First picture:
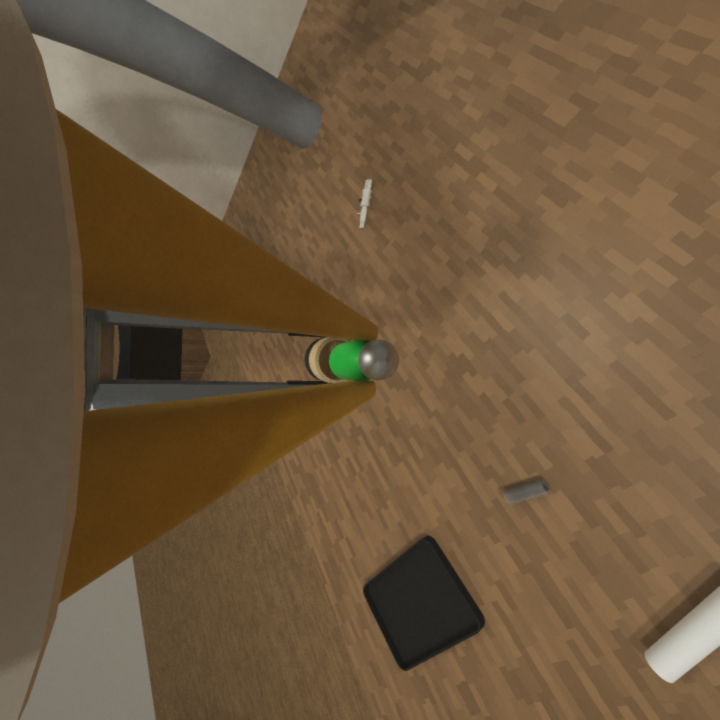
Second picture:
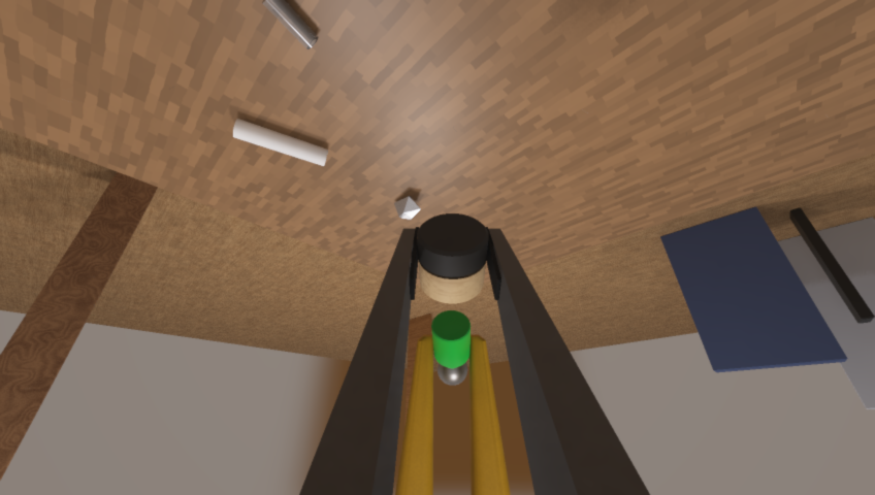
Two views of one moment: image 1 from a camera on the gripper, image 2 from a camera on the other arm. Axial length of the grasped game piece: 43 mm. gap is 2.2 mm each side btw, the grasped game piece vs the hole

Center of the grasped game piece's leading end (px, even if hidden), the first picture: (346, 361)
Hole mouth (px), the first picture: (338, 360)
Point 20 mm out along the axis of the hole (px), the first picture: (351, 361)
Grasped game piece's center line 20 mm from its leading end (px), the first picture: (363, 360)
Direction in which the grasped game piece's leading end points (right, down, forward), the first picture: [-0.37, 0.01, 0.93]
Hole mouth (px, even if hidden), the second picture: (451, 279)
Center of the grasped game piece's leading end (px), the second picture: (451, 324)
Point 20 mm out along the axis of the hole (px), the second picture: (450, 312)
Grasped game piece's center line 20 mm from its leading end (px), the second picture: (451, 351)
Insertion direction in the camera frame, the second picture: [-0.01, -0.78, -0.62]
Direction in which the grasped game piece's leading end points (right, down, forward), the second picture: [-0.04, -0.78, -0.62]
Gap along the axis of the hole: 23.6 mm
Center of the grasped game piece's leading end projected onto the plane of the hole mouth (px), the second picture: (451, 286)
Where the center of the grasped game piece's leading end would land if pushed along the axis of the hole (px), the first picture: (331, 360)
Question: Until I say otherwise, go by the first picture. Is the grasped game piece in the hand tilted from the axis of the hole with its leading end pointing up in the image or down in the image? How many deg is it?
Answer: 2 deg down
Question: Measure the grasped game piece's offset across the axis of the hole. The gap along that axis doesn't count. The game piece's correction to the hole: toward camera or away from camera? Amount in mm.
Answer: Away from camera, 4.0 mm.
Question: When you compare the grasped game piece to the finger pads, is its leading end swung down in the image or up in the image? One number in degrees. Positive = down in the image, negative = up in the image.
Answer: 2
